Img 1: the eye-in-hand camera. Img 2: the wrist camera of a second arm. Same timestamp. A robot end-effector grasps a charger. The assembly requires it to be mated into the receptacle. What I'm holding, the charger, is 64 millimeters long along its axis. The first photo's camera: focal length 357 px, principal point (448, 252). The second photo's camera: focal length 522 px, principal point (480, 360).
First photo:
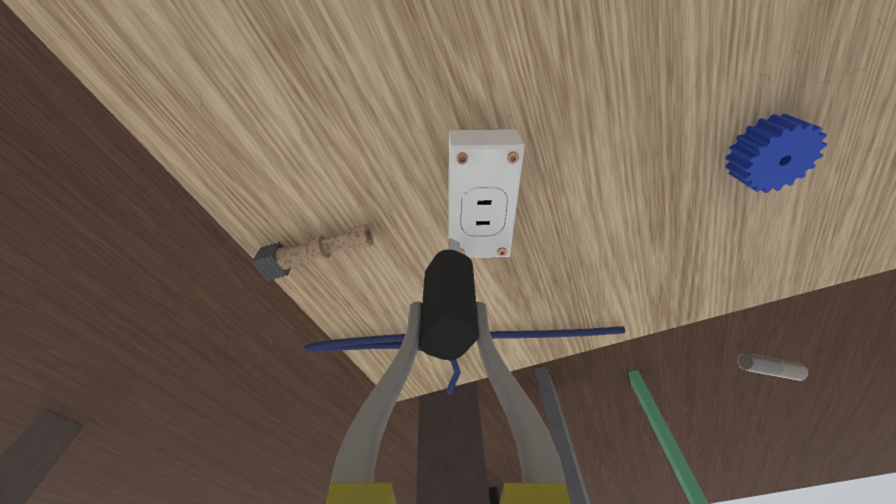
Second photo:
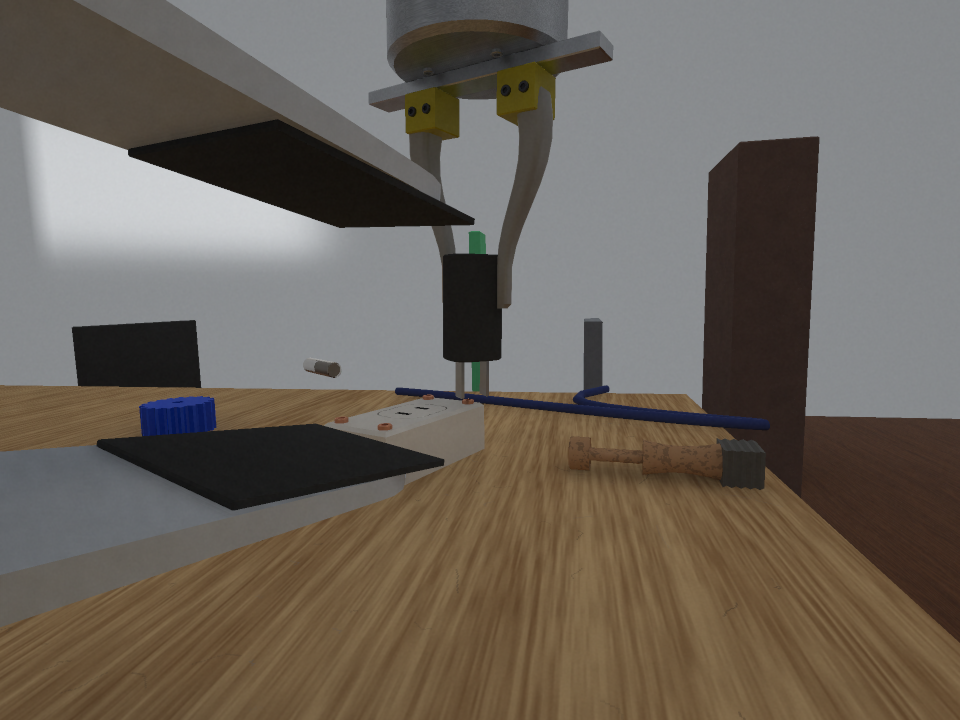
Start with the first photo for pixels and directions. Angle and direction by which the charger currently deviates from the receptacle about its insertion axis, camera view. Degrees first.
29° clockwise
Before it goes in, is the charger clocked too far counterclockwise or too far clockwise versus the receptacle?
clockwise
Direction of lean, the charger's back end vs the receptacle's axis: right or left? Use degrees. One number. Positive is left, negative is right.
2
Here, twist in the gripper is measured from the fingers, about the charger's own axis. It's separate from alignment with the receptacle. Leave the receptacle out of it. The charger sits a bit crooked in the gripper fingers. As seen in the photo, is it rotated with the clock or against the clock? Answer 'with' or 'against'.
with
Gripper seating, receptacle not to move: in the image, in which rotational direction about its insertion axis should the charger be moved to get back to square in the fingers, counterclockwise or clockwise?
Counterclockwise
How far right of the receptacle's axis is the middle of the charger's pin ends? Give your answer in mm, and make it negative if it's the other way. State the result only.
-21.7
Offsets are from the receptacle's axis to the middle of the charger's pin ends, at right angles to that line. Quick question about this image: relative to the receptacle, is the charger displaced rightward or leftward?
It's displaced leftward.
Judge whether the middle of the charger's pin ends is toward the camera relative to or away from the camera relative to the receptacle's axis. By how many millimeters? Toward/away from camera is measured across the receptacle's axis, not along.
16.8 mm away
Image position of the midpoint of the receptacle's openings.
(483, 213)
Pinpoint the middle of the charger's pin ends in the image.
(448, 248)
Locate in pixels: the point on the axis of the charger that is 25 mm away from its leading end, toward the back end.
(448, 278)
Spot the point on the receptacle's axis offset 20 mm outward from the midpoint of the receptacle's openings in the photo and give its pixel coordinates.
(488, 234)
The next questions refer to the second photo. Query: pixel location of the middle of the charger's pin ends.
(472, 396)
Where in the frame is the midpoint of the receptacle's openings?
(412, 410)
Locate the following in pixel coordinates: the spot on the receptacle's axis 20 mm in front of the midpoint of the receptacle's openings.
(411, 366)
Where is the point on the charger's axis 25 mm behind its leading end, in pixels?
(472, 342)
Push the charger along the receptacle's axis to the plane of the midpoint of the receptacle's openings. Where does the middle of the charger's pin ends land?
(472, 406)
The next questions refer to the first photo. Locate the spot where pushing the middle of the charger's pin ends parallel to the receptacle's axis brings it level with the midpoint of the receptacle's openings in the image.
(448, 243)
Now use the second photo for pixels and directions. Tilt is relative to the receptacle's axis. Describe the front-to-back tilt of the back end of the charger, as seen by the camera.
Leaning toward the camera
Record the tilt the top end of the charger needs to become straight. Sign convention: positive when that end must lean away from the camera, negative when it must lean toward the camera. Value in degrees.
2°
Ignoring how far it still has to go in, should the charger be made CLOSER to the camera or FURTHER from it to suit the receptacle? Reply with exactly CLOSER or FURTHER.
CLOSER
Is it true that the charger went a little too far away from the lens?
Yes
